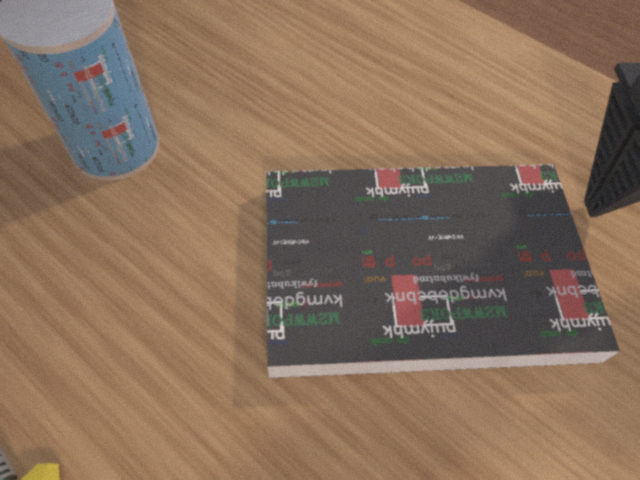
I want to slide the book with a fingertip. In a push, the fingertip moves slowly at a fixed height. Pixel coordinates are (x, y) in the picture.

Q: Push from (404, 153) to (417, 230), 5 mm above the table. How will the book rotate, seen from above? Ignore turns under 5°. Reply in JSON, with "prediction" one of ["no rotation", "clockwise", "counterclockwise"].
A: {"prediction": "no rotation"}
